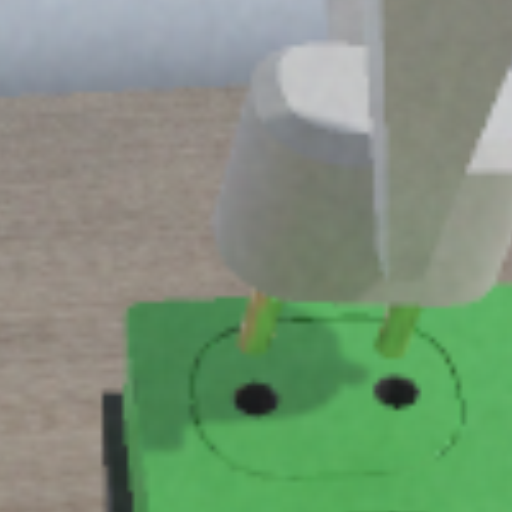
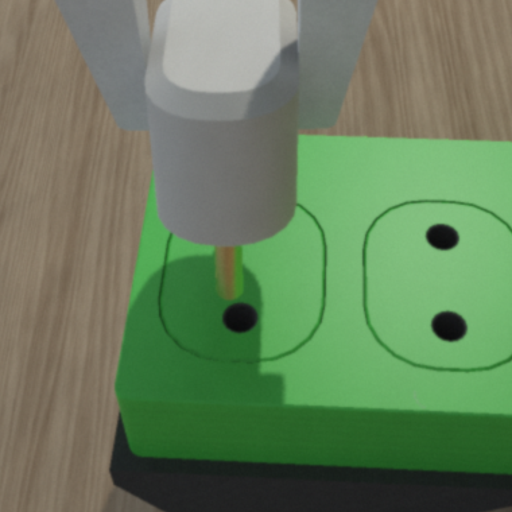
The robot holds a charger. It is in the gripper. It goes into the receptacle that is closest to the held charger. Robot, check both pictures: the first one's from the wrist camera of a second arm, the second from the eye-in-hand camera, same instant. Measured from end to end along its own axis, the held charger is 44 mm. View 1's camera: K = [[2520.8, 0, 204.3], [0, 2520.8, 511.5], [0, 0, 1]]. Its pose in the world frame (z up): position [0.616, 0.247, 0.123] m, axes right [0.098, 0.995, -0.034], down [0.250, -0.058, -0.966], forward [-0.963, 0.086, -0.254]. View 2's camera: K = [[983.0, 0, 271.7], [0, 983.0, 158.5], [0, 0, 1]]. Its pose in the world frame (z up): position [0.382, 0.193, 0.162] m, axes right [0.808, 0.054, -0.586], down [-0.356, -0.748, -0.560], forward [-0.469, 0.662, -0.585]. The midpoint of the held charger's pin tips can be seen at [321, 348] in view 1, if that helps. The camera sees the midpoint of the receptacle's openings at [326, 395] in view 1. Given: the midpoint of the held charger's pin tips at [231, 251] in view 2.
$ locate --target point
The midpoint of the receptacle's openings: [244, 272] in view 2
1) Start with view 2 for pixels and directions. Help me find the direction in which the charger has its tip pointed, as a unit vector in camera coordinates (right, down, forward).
[0.00, 0.78, 0.62]
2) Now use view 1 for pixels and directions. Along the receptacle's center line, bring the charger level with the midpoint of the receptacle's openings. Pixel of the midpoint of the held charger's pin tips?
[317, 385]
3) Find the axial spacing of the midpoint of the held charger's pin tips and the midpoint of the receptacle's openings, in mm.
7
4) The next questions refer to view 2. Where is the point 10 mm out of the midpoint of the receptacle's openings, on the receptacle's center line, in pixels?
[242, 238]
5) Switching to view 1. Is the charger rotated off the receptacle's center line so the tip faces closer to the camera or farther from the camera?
closer
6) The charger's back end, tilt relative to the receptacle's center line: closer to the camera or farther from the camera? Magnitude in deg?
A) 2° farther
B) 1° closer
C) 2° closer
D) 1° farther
A
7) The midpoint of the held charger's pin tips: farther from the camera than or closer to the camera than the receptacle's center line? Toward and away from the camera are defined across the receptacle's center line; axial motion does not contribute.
farther
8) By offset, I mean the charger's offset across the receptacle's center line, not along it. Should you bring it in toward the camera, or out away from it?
In toward the camera
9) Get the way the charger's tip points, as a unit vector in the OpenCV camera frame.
[-0.20, 0.64, 0.74]
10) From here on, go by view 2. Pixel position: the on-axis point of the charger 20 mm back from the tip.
[228, 161]
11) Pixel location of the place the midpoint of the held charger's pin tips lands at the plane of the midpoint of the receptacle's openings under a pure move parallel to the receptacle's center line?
[233, 275]
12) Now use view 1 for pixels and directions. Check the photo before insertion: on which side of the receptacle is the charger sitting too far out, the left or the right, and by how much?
The left, 1 mm
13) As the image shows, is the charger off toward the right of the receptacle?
No
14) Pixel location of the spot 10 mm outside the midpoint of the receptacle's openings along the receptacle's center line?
[331, 343]
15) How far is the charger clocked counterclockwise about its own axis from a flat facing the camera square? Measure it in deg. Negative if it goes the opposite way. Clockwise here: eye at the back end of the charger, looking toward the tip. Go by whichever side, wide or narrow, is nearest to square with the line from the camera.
24
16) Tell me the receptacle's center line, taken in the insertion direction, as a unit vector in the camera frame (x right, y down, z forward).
[-0.03, 0.64, 0.77]
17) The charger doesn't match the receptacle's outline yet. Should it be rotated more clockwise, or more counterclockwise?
It should be rotated more clockwise.
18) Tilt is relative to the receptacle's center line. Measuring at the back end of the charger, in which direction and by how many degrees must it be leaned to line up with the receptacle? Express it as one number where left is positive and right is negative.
+10°
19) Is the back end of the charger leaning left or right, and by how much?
Right, 10°
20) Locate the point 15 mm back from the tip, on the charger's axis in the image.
[348, 267]
